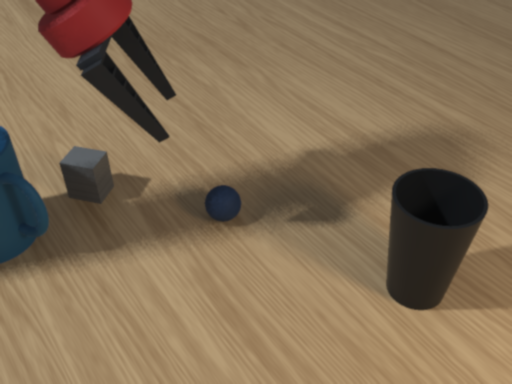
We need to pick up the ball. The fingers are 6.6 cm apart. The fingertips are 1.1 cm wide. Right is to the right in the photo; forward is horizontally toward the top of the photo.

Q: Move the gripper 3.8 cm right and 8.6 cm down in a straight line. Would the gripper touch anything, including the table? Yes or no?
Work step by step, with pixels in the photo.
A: Path of the gripper's tip: [168, 117] to [215, 190]
Height above the table: 12.1 cm to 3.4 cm
Nothing is in the way.
Answer: No
